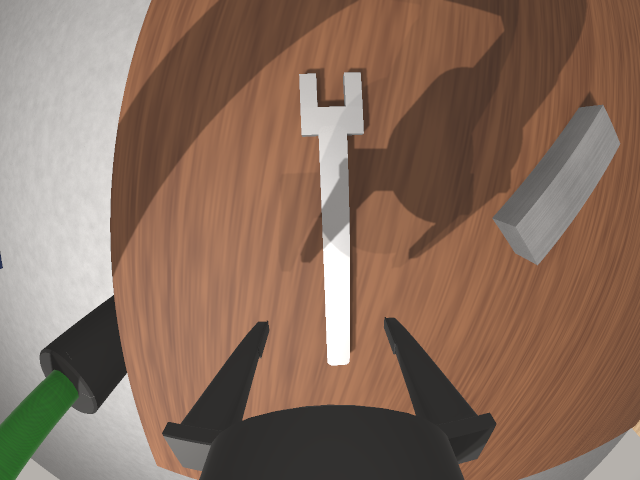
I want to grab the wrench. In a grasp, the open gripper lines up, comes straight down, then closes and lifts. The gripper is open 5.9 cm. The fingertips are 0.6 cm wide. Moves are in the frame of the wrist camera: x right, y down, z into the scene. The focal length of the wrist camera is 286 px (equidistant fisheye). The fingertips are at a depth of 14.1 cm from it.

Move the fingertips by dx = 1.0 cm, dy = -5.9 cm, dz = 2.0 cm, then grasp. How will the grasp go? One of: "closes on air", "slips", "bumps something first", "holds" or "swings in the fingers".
holds

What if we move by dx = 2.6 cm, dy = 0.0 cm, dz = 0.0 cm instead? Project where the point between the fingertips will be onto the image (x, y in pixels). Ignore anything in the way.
(377, 323)
